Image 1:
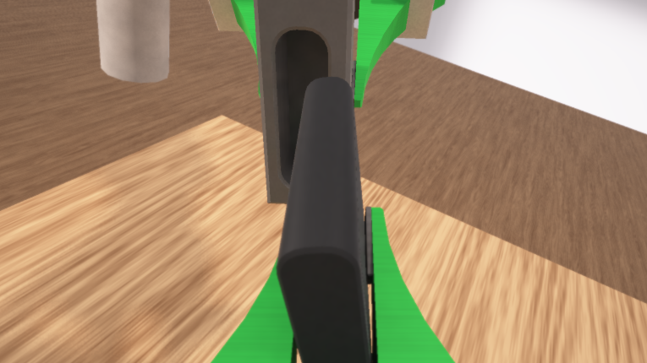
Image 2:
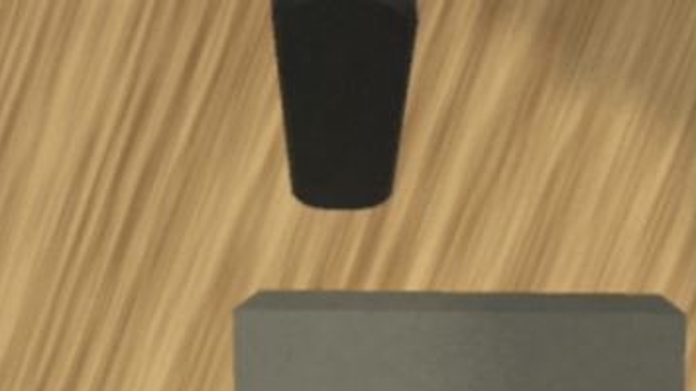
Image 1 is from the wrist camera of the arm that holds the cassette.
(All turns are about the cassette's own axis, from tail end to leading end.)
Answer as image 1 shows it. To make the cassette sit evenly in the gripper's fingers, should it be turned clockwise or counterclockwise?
clockwise
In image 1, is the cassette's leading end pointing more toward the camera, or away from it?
away
